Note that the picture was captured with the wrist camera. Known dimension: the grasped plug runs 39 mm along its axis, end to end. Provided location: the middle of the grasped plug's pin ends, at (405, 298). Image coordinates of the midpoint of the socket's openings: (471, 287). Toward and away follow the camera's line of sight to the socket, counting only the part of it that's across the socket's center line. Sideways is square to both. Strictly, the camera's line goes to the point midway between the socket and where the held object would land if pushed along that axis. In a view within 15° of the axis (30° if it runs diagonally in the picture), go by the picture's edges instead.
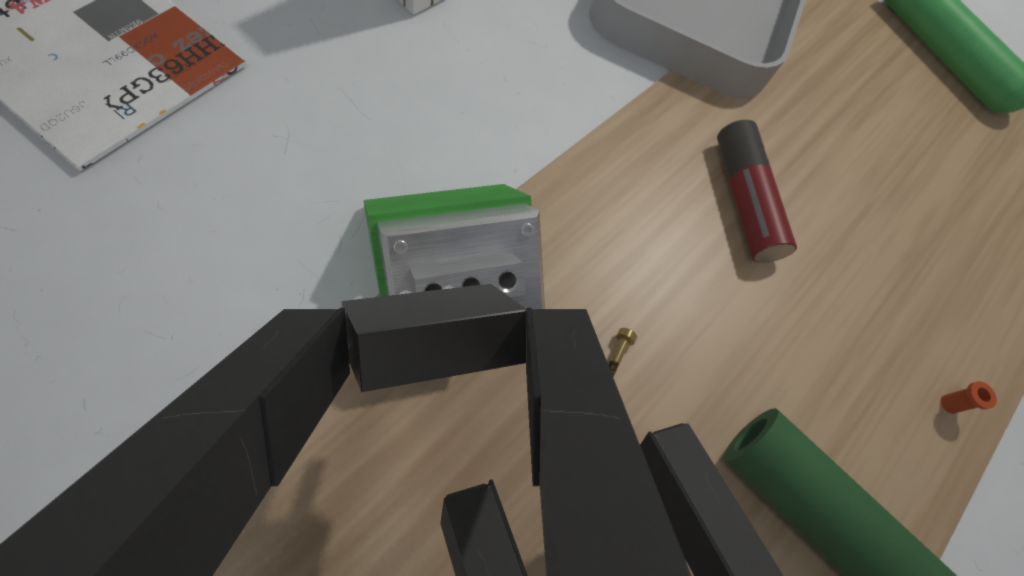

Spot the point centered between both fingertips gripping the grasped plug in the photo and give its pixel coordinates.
(437, 340)
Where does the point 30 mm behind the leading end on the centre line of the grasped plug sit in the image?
(436, 336)
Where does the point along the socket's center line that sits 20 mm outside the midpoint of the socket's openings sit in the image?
(487, 307)
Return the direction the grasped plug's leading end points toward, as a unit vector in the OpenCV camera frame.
[-0.39, -0.26, 0.88]
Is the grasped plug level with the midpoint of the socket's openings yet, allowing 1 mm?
no
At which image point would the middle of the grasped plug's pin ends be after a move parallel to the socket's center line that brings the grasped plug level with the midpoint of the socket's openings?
(398, 278)
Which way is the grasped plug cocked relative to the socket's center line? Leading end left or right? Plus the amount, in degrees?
left, 6°
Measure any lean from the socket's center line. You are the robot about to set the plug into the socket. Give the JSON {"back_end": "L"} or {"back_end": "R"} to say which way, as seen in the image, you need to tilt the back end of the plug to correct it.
{"back_end": "L"}
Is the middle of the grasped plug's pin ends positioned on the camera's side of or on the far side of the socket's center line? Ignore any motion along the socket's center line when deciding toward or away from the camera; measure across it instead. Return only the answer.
camera's side
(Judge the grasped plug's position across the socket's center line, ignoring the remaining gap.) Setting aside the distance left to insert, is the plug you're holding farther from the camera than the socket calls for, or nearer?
Nearer
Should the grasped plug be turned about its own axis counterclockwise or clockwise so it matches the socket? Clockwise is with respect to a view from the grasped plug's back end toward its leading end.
counterclockwise
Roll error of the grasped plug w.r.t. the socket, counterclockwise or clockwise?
clockwise
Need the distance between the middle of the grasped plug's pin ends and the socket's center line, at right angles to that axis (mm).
23.2 mm
